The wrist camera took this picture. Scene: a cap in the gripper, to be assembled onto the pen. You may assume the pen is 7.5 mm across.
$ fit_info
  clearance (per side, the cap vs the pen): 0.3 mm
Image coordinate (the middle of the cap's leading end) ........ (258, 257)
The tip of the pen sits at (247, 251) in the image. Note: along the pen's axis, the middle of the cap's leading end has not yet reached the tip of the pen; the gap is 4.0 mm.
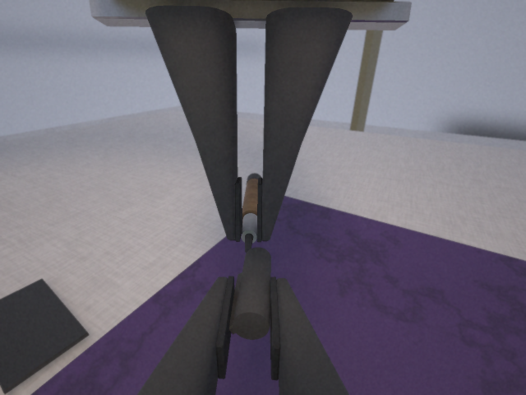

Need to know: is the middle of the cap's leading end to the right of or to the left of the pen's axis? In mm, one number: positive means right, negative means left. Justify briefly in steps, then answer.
Leading end at (258, 257), pen at (247, 251)
Gap along the axis ≈ 4.0 mm
Pushed straight on, it lands at (258, 251)
Its miss has a component of 10.7 px right
Scale that way ≈ 2.54 px/mm
Offset = 10.7 / 2.54 = 4.2 mm
So: 4.2
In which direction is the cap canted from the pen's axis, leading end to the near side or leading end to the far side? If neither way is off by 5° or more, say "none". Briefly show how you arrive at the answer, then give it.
If it were straight, the cap would be seen about 36° from end-on
It's seen about 35° from end-on
Its rear end leans 36 - 35 = 1° to the near side, so its leading end points to the far side
So: none
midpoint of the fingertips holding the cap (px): (252, 290)
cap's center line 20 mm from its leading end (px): (254, 296)
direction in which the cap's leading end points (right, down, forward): [0.06, -0.37, 0.93]
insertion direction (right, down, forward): [0.01, -0.39, 0.92]
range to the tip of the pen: 10.4 cm
